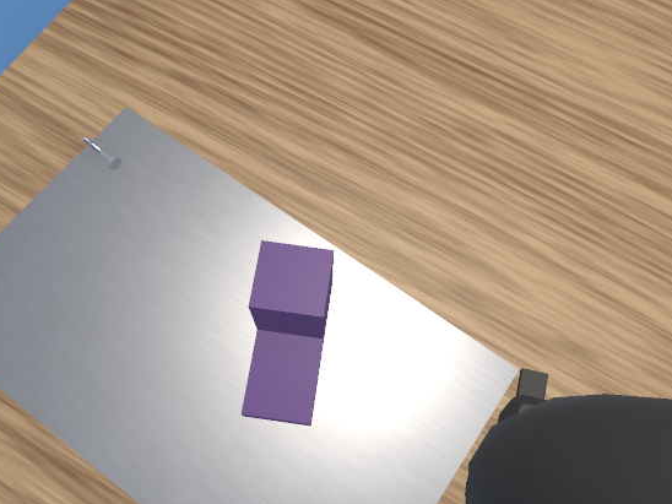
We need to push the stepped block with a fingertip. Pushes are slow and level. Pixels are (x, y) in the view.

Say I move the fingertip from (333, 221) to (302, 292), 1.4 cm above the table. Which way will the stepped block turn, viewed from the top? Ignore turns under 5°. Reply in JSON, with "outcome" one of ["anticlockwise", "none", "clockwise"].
{"outcome": "none"}
